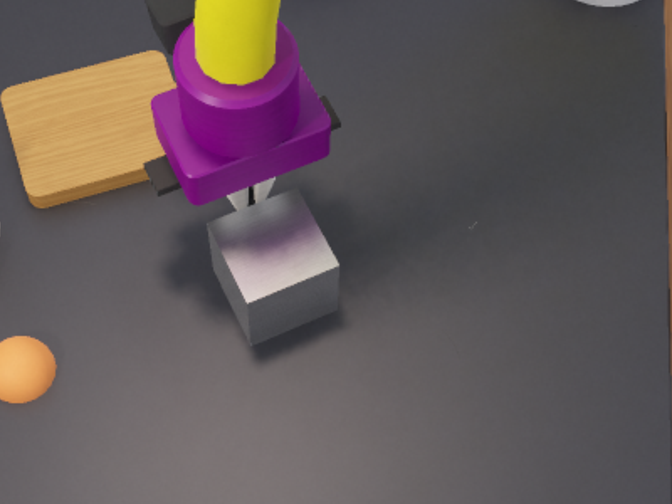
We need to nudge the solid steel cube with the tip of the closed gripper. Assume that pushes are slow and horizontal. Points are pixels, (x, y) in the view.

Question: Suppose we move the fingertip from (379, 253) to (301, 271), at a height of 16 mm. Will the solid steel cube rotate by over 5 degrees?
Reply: No
